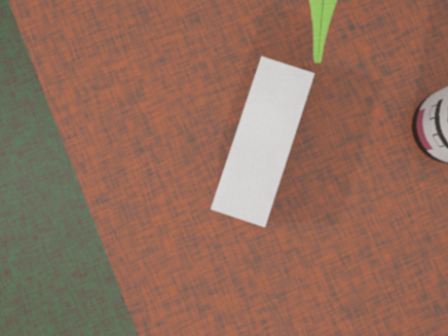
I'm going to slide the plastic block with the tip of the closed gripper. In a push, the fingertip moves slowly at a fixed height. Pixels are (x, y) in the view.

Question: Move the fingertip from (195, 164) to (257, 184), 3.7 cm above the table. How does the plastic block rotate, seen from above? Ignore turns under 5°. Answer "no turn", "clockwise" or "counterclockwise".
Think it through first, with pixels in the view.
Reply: In the view, it goes mostly right.
The center of mass is at (262, 142).
The push's line passes below the center of mass.
Pushing right, below the center of mass, turns it counterclockwise.
Answer: counterclockwise
